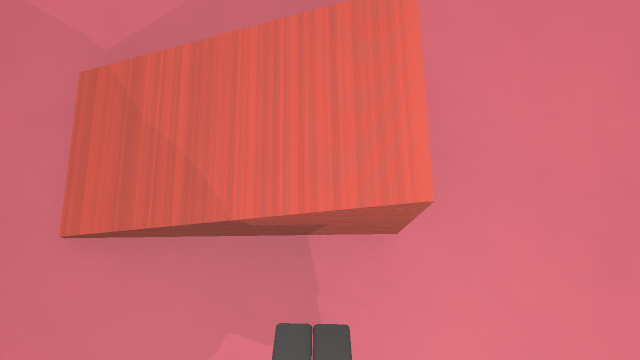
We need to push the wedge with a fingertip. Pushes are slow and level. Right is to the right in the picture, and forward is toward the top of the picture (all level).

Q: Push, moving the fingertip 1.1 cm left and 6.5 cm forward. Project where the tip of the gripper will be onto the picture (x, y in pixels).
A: (275, 123)

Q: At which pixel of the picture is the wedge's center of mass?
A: (277, 134)

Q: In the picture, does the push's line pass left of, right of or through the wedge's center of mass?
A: Through it

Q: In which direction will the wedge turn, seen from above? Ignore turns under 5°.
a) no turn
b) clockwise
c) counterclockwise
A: a

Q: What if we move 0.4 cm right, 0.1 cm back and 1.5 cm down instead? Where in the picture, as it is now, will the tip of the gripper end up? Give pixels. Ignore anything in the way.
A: (326, 354)
